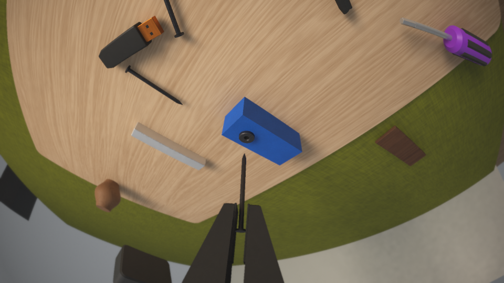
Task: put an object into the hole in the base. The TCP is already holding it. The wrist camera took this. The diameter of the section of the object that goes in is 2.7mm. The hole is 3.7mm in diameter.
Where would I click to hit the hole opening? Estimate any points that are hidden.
(246, 138)
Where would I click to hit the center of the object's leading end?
(244, 153)
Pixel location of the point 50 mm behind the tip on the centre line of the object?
(240, 231)
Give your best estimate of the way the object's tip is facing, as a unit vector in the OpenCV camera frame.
[0.02, -0.79, 0.61]
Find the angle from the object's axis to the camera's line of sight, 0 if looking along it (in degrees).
55.6°
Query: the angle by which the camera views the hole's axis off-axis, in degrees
48.5°
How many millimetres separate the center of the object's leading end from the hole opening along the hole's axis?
14.7 mm
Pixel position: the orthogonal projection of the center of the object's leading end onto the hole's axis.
(245, 155)
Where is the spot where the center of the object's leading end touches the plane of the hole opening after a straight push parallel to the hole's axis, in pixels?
(245, 136)
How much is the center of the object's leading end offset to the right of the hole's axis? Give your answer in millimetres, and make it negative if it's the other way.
-0.7
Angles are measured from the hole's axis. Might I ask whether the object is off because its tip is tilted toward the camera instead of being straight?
Yes
